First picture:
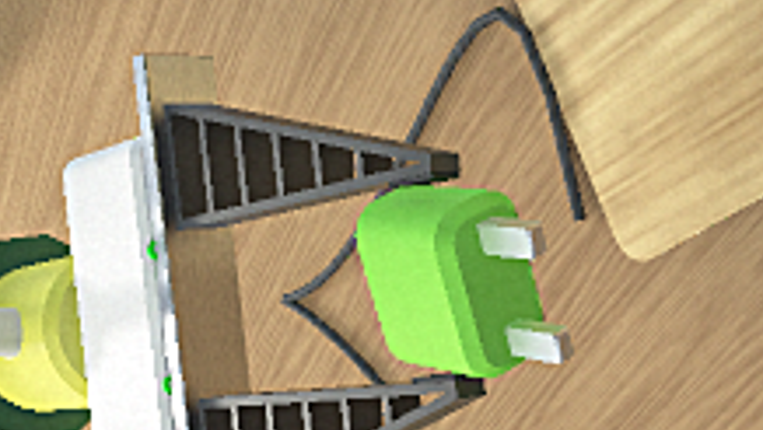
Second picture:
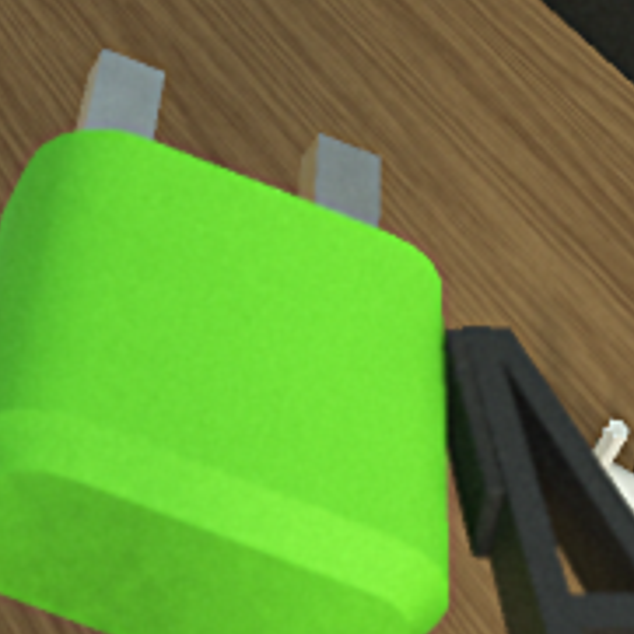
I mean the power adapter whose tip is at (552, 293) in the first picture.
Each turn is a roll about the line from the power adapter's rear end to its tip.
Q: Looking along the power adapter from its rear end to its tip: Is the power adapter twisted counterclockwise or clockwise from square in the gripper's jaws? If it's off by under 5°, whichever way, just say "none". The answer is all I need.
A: Clockwise
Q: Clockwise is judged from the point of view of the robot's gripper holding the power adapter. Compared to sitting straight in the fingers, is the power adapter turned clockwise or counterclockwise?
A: Clockwise
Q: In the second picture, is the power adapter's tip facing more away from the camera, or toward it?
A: Away
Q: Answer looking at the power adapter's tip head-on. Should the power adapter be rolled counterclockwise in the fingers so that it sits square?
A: No
